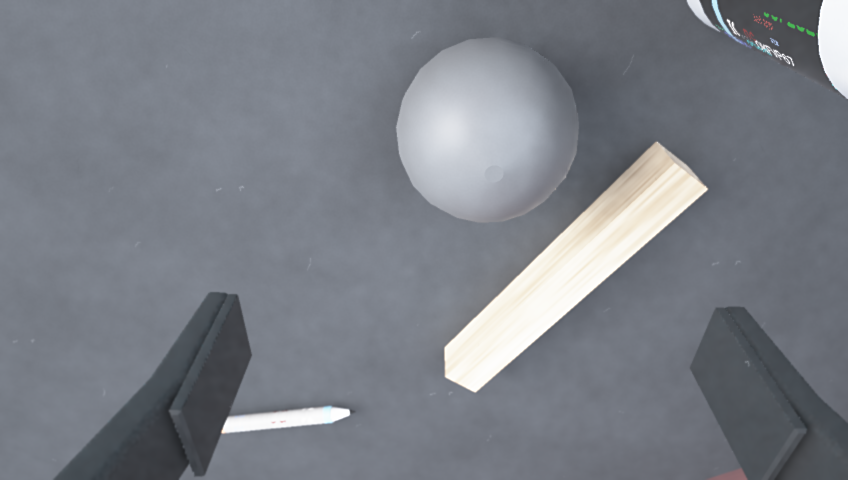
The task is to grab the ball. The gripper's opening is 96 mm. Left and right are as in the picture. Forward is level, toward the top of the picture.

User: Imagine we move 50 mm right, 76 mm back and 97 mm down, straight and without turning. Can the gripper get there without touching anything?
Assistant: Yes.

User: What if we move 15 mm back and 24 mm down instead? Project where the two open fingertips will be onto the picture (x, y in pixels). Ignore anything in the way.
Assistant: (284, 303) and (647, 313)

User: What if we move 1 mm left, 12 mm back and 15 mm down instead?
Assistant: (268, 319) and (658, 330)

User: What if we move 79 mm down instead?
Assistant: (316, 162) and (603, 170)
